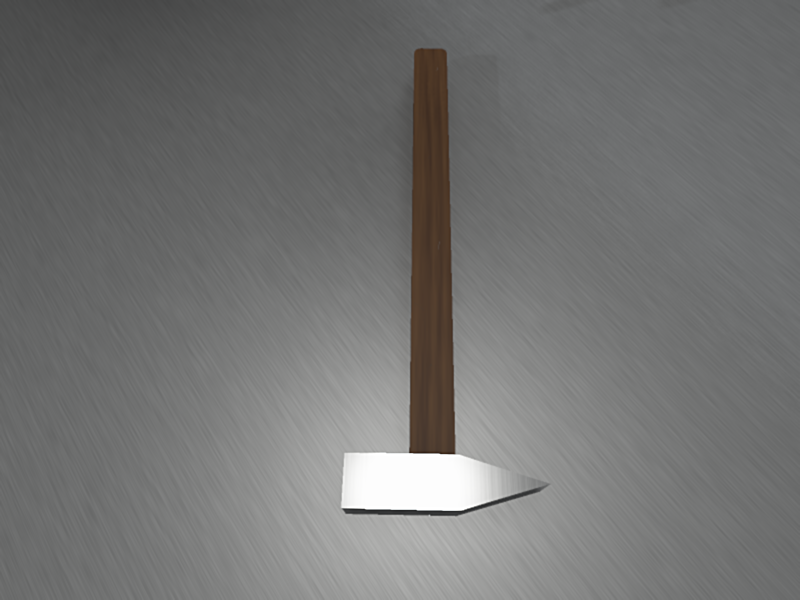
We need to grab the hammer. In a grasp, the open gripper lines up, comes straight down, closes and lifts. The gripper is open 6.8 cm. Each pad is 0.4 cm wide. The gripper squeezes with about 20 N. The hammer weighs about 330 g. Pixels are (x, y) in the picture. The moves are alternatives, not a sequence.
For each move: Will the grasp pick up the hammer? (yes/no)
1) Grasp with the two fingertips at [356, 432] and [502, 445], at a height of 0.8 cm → yes
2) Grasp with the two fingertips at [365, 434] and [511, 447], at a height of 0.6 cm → yes
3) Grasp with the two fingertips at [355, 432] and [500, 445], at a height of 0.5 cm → yes
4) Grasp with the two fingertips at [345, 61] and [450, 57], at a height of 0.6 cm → no
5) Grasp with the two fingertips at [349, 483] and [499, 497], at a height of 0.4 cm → no
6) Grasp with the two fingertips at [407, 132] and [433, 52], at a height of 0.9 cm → no
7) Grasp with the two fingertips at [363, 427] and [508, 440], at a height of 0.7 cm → yes
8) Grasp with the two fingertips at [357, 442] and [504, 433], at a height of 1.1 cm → yes
